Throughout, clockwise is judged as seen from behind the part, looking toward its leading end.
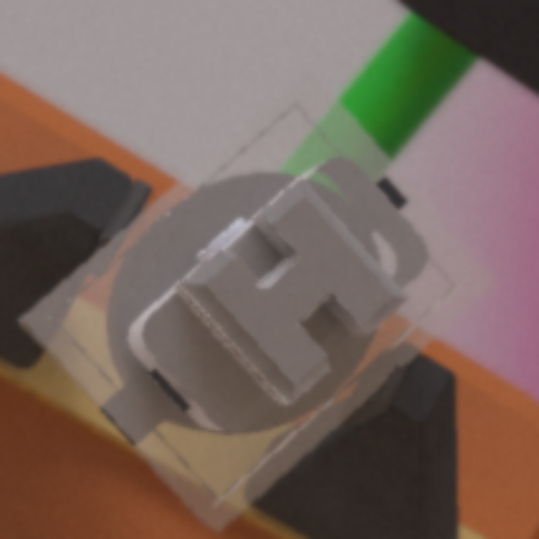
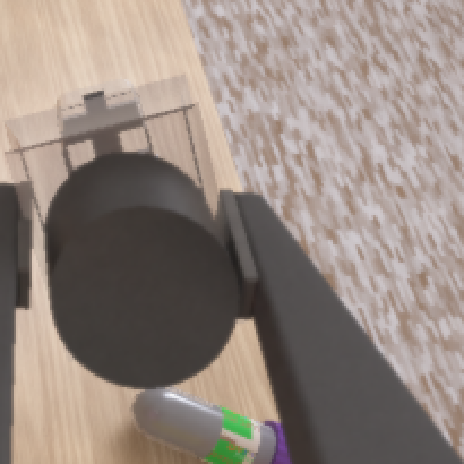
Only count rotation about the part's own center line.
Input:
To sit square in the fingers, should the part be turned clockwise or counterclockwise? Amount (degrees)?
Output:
17 degrees clockwise
